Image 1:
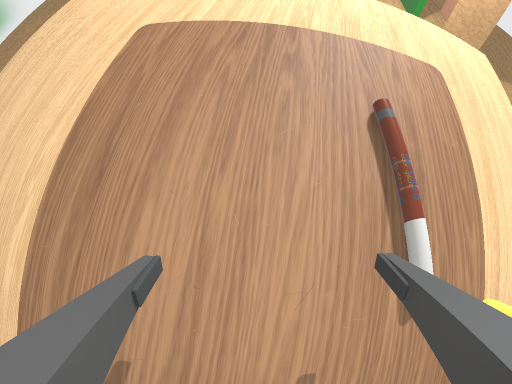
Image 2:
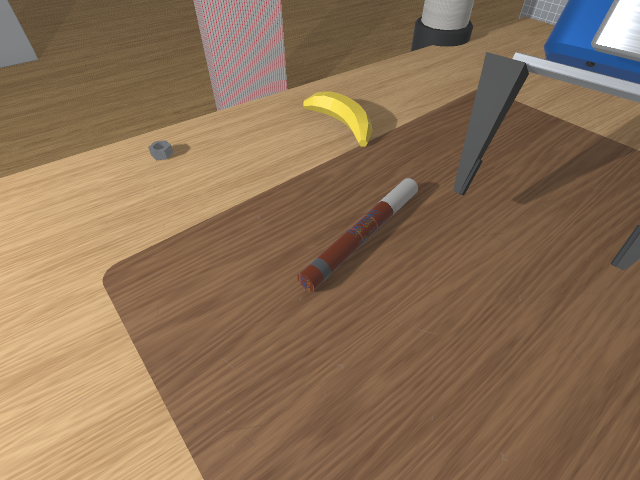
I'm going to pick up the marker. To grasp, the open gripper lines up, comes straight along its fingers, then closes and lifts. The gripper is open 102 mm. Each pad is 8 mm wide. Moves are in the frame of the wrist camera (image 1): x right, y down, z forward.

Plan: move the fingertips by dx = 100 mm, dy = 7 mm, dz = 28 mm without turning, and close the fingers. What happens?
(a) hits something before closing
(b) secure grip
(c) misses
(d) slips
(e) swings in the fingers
b
